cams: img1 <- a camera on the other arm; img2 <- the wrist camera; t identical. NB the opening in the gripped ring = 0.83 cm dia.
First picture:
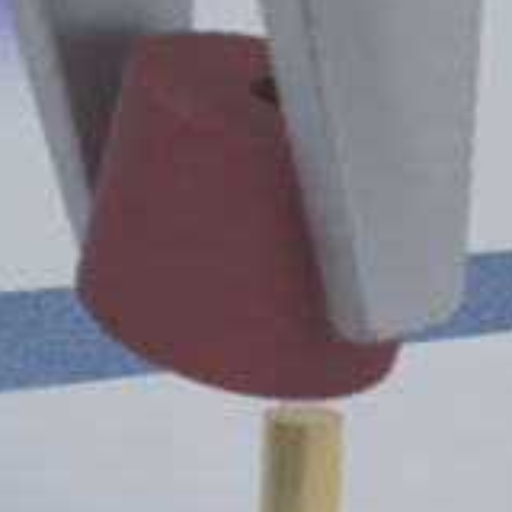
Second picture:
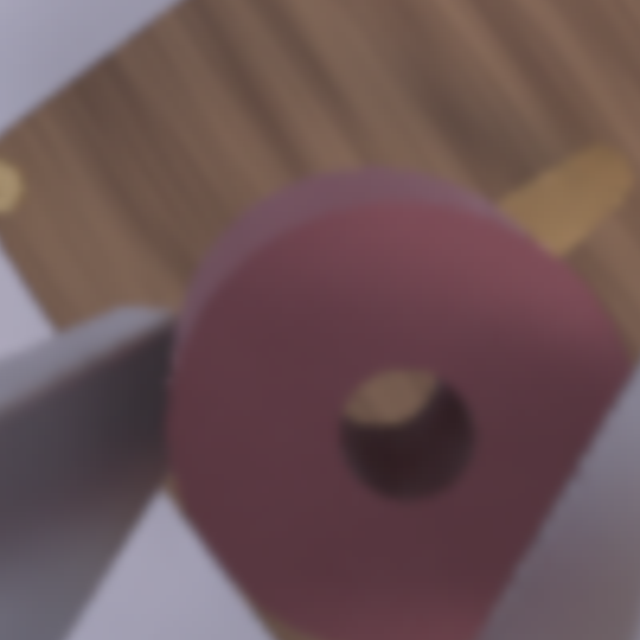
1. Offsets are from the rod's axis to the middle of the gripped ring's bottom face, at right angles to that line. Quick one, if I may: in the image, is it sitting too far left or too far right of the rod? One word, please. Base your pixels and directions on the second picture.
left
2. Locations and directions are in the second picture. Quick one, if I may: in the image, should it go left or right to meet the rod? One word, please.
right
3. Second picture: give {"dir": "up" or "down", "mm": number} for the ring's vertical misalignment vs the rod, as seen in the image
{"dir": "down", "mm": 5}
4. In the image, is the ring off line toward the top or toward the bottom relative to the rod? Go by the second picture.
Toward the bottom
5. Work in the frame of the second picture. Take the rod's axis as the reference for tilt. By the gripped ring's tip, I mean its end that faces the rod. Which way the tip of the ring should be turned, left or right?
It should be turned to the right.
